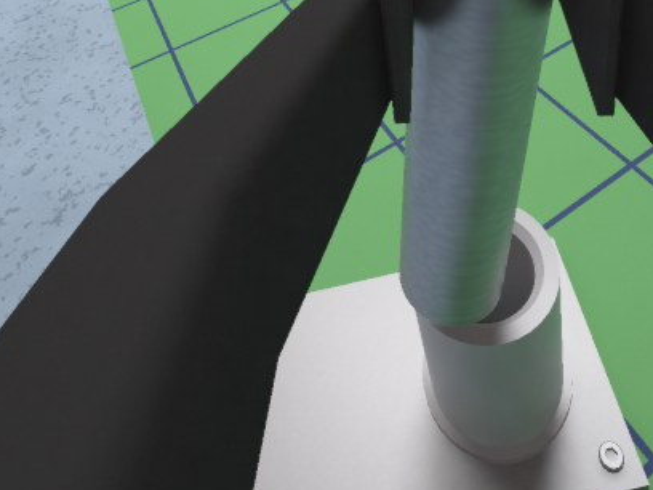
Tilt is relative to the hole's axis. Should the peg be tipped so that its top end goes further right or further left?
left
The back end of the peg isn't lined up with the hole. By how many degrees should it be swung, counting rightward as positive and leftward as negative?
-10°
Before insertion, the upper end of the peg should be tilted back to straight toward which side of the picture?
Left
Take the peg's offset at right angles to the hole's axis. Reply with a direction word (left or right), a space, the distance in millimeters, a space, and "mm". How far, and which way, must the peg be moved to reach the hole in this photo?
right 6 mm
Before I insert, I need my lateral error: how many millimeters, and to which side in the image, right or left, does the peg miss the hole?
6 mm, left
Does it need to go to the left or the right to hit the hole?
right
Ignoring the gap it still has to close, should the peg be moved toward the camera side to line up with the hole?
No
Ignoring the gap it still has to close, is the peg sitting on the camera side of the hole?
Yes
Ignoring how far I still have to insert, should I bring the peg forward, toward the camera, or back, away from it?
I should bring it back.
